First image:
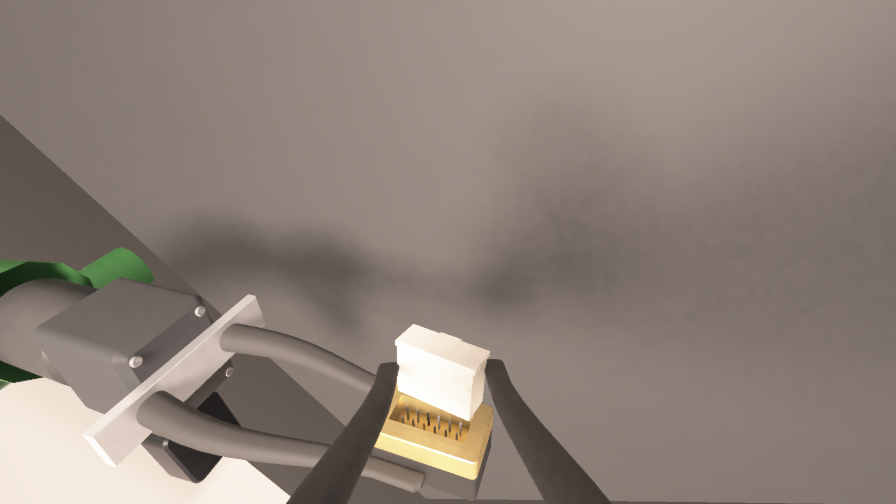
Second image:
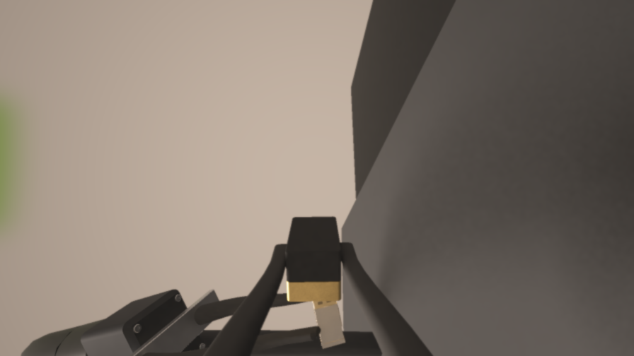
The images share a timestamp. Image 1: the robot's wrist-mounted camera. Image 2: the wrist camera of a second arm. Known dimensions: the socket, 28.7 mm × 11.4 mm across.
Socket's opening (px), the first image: (431, 417)
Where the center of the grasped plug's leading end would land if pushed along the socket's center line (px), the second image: (320, 273)
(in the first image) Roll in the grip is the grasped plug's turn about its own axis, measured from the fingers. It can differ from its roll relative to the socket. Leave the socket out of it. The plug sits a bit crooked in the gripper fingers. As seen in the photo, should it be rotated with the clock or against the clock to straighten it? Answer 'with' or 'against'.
against
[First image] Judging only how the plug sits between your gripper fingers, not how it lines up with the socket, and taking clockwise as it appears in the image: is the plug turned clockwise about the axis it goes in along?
Yes
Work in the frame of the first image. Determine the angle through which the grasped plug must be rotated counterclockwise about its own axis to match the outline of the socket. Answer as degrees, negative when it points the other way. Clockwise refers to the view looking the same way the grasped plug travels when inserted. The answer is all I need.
9
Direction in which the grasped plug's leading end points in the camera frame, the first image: [-0.04, 0.91, 0.41]
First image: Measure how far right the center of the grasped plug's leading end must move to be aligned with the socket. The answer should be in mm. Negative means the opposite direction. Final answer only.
-3.3
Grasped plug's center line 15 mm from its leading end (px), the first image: (441, 361)
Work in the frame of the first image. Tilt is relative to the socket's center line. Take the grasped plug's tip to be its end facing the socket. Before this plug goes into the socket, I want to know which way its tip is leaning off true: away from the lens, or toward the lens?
Toward the lens
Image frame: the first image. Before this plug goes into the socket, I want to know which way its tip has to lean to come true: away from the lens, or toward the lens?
Away from the lens
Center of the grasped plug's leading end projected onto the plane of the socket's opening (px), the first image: (440, 412)
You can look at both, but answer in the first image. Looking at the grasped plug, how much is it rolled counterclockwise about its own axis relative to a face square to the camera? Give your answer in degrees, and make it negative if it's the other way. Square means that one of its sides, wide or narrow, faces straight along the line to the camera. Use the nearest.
-27
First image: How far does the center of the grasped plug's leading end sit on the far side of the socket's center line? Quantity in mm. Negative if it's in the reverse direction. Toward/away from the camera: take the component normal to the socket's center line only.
1.7
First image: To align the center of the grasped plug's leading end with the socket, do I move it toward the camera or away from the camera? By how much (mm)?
1.7 mm toward
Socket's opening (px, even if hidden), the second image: (314, 276)
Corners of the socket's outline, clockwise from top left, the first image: (401, 394), (473, 415), (464, 442), (388, 418)
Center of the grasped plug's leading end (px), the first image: (439, 395)
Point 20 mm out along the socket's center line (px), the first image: (429, 380)
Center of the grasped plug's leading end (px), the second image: (320, 289)
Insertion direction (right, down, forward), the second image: [-0.02, -0.97, -0.24]
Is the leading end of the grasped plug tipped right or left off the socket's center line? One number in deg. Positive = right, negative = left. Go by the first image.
-4
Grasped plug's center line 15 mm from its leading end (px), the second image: (325, 314)
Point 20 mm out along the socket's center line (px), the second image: (315, 310)
